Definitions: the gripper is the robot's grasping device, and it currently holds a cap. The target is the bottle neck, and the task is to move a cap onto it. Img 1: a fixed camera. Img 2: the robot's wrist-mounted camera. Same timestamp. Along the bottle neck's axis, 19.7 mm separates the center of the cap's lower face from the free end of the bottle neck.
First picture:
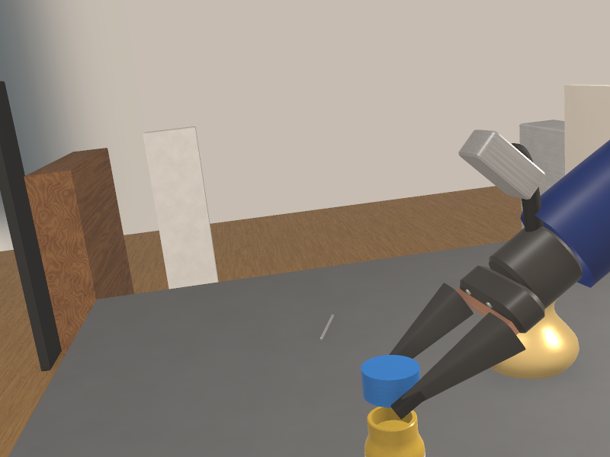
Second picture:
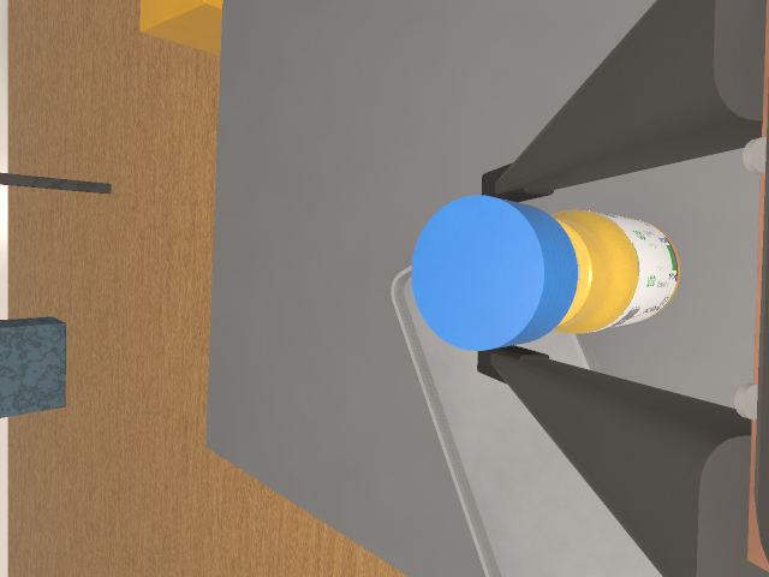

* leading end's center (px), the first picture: (391,393)
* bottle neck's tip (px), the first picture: (391,416)
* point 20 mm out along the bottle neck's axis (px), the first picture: (389,393)
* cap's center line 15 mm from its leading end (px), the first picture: (390,375)
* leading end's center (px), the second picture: (509,273)
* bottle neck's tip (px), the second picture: (535,273)
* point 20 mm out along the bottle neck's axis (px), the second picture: (505,273)
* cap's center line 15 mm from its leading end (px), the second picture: (484,273)
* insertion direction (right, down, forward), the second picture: [0.68, -0.03, 0.73]
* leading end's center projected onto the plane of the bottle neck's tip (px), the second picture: (539,273)
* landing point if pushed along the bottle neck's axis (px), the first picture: (393,416)
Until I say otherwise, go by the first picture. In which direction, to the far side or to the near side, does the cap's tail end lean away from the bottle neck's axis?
far side
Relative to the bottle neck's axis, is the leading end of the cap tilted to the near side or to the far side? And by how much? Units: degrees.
1.9 degrees to the near side
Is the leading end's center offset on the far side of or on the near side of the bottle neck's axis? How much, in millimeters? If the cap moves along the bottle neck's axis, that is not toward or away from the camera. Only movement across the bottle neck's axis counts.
0.4 mm to the far side
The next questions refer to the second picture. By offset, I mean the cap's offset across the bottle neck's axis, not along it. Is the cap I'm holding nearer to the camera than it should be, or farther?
It's nearer than it should be.
